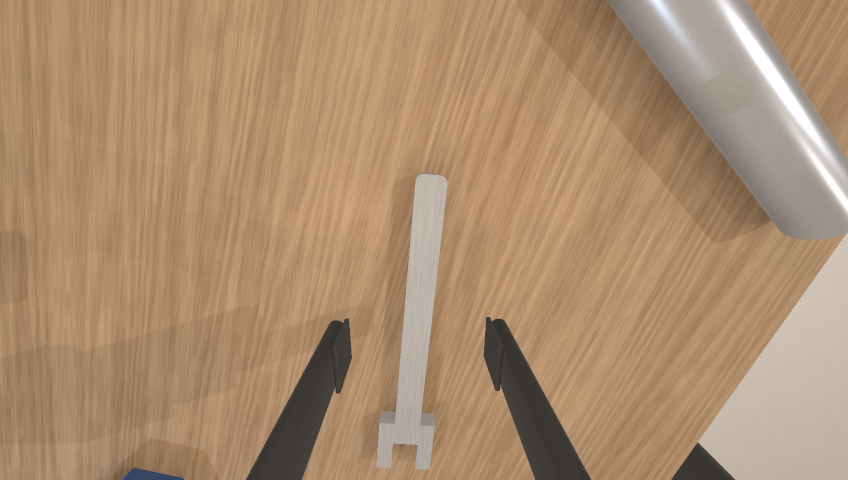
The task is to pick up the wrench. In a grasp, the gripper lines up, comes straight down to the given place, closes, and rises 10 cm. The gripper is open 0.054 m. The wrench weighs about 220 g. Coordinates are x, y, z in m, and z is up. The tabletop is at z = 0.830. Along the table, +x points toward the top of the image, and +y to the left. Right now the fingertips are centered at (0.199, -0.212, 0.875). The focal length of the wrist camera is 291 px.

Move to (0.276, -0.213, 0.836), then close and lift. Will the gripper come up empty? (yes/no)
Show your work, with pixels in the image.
Open fingertips: (360, 141) and (477, 141)
Their height above the table: 0.006 m
Way in: clear.
Between the pads: nothing. They close 0.005 m to the side of it.
Answer: yes
